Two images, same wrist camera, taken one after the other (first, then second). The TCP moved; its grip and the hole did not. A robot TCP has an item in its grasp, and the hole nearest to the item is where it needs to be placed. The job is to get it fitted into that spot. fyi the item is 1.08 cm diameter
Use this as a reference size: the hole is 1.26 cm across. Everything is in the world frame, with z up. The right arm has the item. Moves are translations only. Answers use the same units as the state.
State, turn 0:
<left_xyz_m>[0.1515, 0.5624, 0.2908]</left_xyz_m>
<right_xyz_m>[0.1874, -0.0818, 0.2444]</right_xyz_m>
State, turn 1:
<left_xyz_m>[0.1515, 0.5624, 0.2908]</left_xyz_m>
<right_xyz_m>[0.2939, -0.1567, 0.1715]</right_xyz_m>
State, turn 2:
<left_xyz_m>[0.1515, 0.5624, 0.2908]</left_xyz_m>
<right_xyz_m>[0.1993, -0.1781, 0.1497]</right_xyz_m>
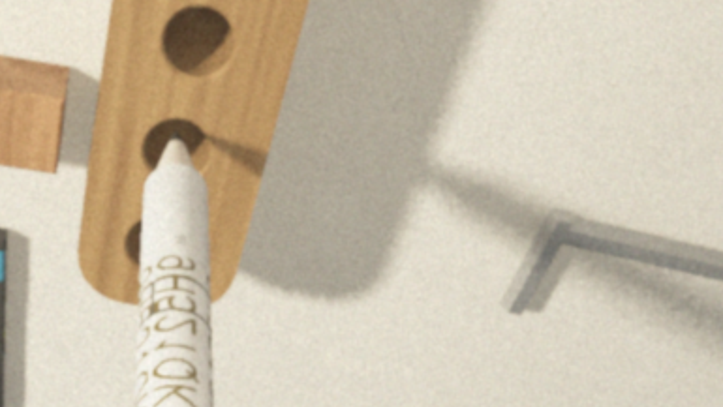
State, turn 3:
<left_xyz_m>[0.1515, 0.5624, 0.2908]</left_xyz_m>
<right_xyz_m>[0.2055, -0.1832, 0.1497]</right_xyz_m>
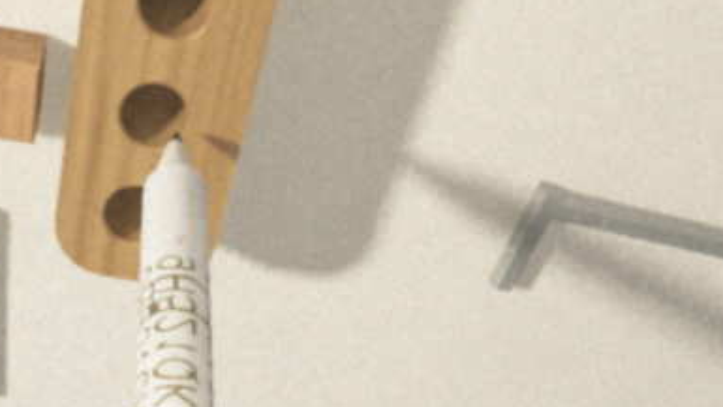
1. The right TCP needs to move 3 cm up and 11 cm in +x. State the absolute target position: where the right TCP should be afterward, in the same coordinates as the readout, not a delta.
[0.3155, -0.1832, 0.1797]
